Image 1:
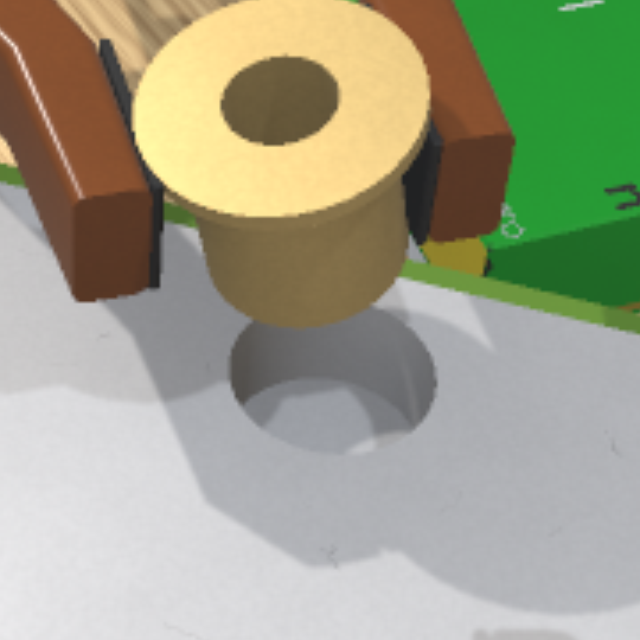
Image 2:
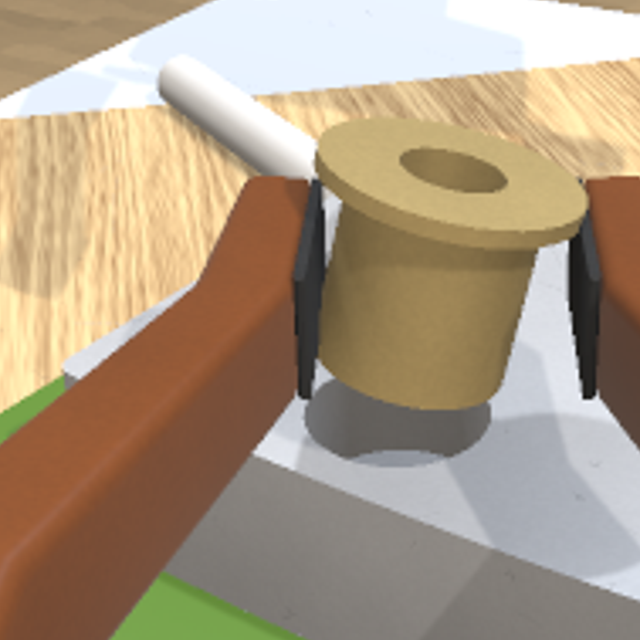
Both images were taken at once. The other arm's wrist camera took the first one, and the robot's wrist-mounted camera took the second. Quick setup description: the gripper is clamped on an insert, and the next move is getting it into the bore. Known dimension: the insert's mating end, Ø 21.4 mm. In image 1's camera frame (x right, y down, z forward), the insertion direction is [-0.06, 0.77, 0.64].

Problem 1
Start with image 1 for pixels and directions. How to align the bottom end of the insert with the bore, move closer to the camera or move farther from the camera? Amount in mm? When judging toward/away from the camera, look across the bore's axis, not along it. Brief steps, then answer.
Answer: Image 1: leading end at (306, 244), bore at (332, 372)
Image 2: leading end at (408, 358), bore at (397, 412)
Let g be the gap along the axis, d the offset away from image 1's camera, and s the offset to the right in image 1
s ≈ -4.3 mm
In image 1 it looks 12.8 mm out along the axis: 0.67 g + 0.74 d + 0.01 s = 12.8
In image 2 it looks 6.0 mm out along the axis: 0.83 g - 0.51 d + 0.24 s = 6.0
Solving: g = 12.3 mm, d = 6.2 mm
=> 6.2 mm closer
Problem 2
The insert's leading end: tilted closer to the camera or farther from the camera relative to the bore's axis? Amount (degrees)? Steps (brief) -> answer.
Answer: If it were straight, the insert would be seen about 46° from end-on
It's seen about 38° from end-on
Its back end leans 46 - 38 = 8° closer to the camera, so its leading end points farther from the camera
=> 8° farther
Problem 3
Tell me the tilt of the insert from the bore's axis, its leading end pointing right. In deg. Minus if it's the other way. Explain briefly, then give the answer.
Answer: Leading end at (306, 244)
20 mm back along its center line: (283, 118)
If it were straight, that would be at (322, 99)
The difference has a component of 35.8 px left
At about 10.2 px/mm, that's 35.8 / 10.2 = 3.5 mm
Its back end leans asin(3.5 / 20) = 10° that way, so its leading end points right
=> 10
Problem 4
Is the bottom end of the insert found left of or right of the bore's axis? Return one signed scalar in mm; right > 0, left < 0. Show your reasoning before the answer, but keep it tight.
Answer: Leading end at (306, 244), bore at (332, 372)
Gap along the axis ≈ 12.3 mm
Pushed straight in, it lands at (298, 325)
Its miss has a component of 39.7 px left
Scale that way ≈ 9.33 px/mm
Offset = 39.7 / 9.33 = 4.3 mm
=> -4.3
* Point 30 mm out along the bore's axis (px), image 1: (358, 164)
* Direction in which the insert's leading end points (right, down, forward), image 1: [0.13, 0.68, 0.73]
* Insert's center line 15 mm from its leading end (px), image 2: (437, 236)
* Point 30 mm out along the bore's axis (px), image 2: (393, 184)
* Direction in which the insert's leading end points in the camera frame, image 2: [-0.22, 0.95, 0.23]
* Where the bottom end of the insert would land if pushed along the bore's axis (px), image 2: (409, 448)
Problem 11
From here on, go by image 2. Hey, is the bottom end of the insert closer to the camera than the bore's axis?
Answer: Yes
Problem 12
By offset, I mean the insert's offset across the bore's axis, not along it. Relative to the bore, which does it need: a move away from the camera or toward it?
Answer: away
